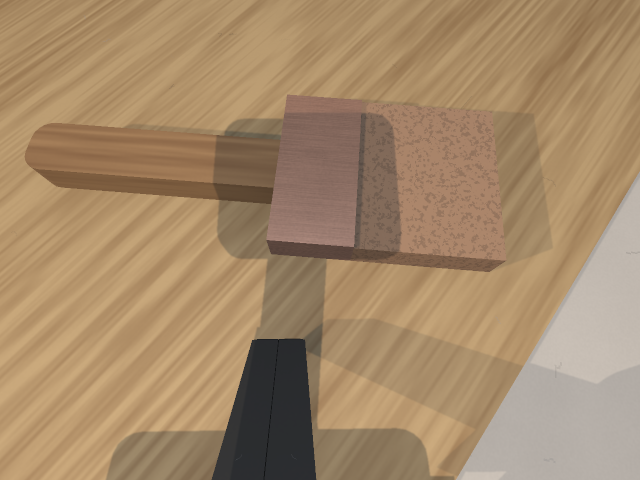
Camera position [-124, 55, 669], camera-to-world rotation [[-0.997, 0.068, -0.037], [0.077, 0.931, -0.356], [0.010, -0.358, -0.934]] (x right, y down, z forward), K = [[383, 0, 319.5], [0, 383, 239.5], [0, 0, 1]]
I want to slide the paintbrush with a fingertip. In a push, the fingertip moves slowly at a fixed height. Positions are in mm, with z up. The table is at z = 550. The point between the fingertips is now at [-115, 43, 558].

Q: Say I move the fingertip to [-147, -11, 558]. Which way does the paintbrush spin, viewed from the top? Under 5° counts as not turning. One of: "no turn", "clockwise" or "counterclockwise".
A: counterclockwise

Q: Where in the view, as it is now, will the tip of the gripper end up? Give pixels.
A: [369, 170]
